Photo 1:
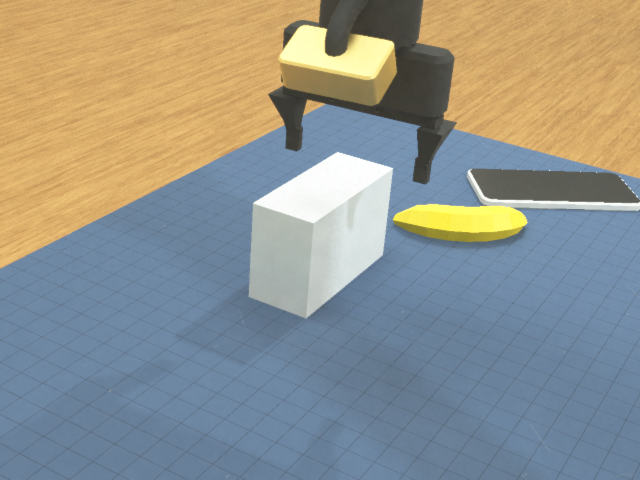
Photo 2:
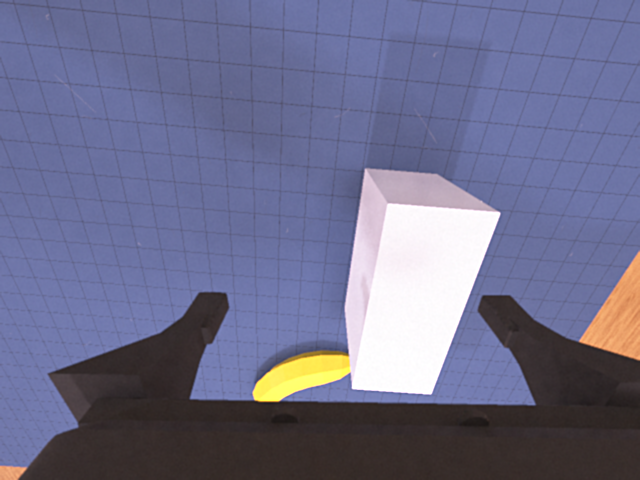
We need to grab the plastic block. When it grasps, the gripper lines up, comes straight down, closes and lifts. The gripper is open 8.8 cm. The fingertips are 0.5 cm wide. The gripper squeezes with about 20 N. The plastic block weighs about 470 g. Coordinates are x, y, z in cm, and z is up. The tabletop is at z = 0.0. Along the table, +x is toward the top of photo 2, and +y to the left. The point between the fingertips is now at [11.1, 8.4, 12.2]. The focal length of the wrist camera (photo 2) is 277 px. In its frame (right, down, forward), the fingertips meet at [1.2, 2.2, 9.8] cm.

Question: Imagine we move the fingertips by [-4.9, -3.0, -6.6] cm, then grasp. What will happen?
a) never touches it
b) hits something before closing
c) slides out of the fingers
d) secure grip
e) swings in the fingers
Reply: d

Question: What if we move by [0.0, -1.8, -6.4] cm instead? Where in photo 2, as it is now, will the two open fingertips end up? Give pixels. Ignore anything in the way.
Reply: [297, 229] and [455, 230]

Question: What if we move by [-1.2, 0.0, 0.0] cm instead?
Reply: [233, 326] and [470, 329]

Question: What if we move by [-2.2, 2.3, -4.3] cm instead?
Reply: [217, 282] and [383, 284]

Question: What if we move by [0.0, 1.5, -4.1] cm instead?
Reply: [224, 246] and [404, 248]
